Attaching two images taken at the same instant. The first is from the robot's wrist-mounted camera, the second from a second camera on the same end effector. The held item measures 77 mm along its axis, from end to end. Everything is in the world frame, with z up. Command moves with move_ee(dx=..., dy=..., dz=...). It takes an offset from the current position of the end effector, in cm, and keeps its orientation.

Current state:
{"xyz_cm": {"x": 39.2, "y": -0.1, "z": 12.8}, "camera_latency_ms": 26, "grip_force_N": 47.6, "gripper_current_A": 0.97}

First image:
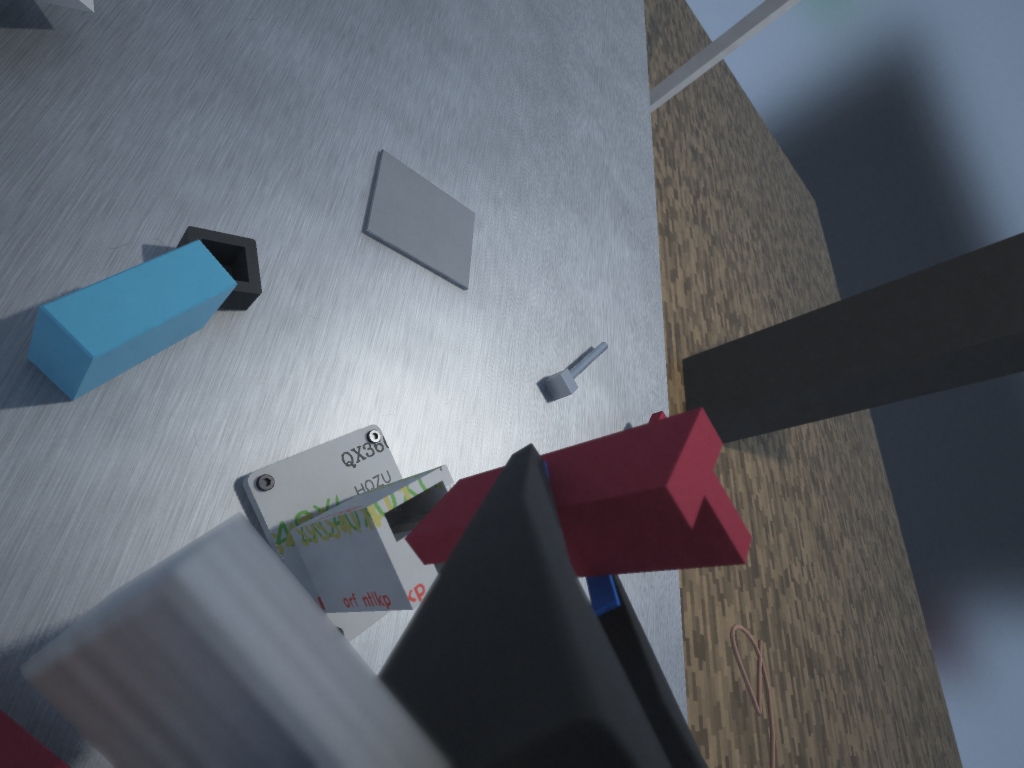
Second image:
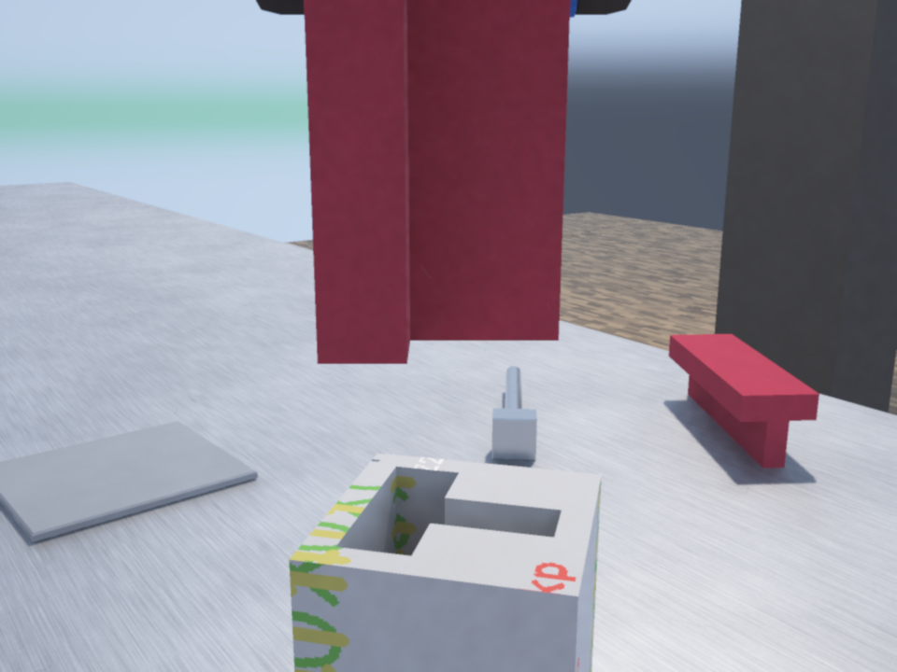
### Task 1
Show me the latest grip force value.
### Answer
47.6 N

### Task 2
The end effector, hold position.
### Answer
move_ee(dx=0.0, dy=0.0, dz=0.0)
